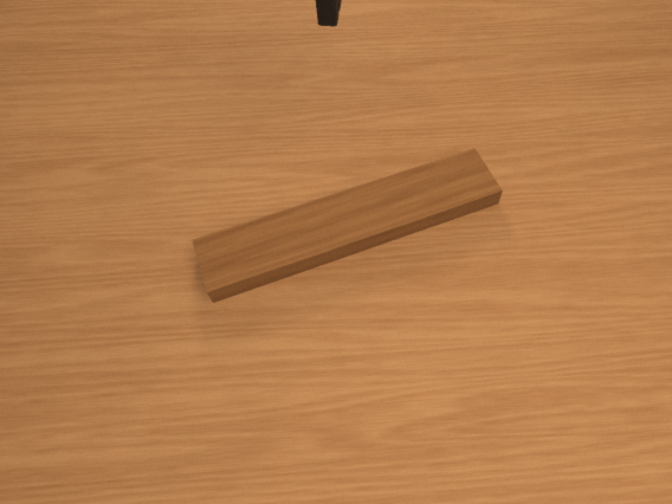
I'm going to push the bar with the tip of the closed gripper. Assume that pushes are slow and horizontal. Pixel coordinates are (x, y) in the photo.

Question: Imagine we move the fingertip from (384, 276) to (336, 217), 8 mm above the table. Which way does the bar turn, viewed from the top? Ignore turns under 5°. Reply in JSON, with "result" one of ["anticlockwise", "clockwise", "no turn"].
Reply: {"result": "clockwise"}
